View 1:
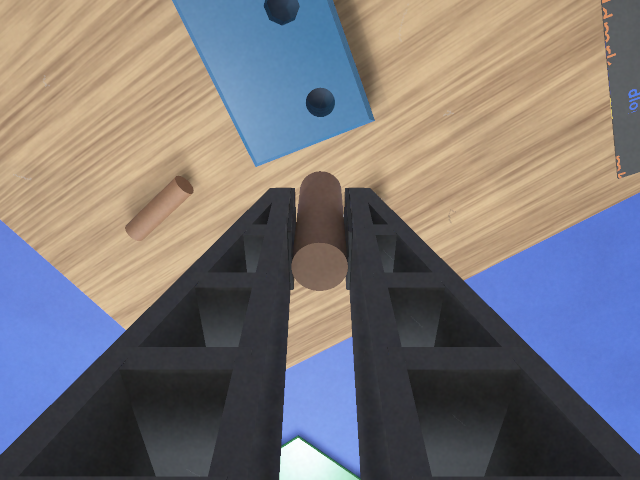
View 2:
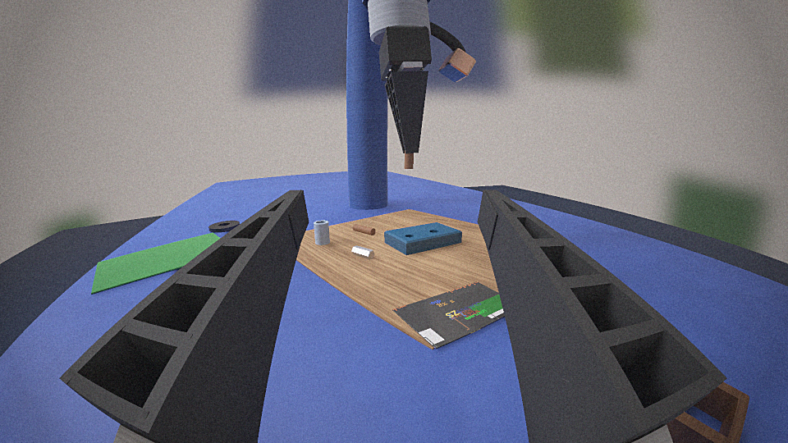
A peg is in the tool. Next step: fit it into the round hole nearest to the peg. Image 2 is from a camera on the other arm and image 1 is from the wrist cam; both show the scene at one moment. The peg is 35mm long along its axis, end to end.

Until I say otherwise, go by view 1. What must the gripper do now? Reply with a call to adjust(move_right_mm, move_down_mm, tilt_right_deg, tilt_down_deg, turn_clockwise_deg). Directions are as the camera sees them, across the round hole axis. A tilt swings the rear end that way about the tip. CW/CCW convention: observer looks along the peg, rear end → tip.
adjust(0.1, -0.9, 0, 2, 0)
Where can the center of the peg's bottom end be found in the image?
[320, 190]
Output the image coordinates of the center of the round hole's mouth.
[320, 102]
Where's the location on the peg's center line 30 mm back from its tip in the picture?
[319, 253]
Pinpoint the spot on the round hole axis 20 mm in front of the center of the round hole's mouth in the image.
[320, 118]
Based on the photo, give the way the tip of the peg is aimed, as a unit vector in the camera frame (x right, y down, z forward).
[0.01, -0.47, 0.88]
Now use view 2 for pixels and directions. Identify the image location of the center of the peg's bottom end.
[408, 168]
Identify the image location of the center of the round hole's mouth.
[409, 235]
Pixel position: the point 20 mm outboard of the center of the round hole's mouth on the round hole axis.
[409, 218]
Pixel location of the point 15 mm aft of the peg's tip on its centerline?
[409, 155]
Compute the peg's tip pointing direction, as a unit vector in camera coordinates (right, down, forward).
[-0.03, 0.97, 0.24]
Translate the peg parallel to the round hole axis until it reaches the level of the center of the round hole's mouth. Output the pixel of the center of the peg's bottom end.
[408, 235]
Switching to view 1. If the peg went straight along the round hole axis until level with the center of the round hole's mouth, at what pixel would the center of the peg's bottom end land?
[320, 105]
